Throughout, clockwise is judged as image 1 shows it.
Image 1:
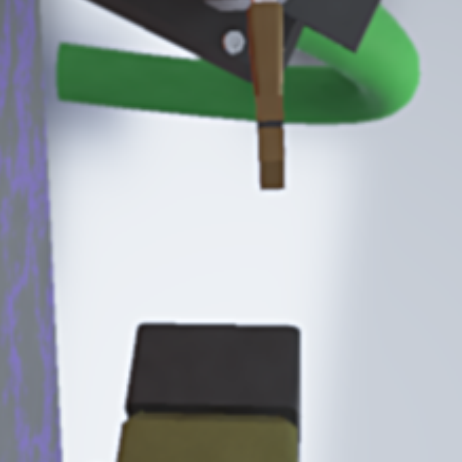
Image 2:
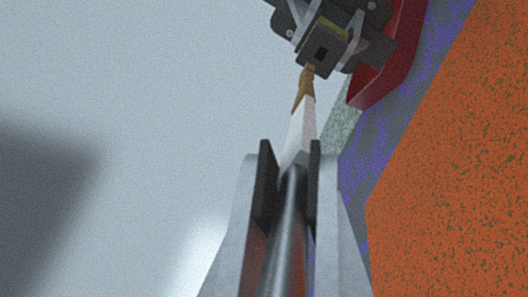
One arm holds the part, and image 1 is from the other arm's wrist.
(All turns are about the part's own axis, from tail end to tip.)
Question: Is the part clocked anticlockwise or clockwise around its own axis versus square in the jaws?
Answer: Anticlockwise
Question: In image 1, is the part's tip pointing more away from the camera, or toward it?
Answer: Toward
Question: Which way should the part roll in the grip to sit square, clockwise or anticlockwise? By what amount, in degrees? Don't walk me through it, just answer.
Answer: Clockwise, 31.4°
